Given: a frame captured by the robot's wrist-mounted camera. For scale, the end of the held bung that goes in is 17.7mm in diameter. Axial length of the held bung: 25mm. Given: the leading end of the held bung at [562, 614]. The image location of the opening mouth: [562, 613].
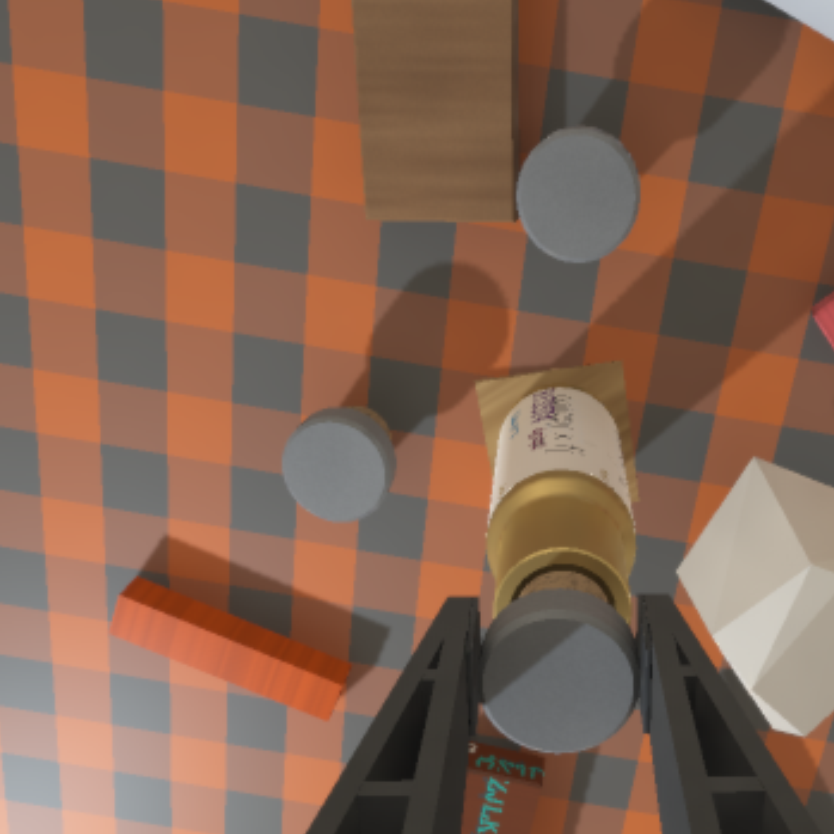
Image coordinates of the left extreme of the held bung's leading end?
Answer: [515, 615]
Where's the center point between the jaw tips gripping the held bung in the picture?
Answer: [558, 635]
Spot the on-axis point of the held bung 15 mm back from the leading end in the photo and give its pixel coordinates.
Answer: [560, 655]
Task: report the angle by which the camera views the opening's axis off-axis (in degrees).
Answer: 25
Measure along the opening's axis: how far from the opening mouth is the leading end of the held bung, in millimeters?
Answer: 0 mm
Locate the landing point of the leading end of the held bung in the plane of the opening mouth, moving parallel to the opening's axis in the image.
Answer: [562, 613]
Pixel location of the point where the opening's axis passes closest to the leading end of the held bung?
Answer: [562, 614]
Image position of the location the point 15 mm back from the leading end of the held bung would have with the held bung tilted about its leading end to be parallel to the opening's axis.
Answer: [563, 654]
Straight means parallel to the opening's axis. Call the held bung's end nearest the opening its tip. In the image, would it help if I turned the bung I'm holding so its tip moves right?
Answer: No
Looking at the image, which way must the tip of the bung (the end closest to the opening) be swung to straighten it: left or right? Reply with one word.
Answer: left
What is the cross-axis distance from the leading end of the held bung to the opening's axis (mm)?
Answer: 0
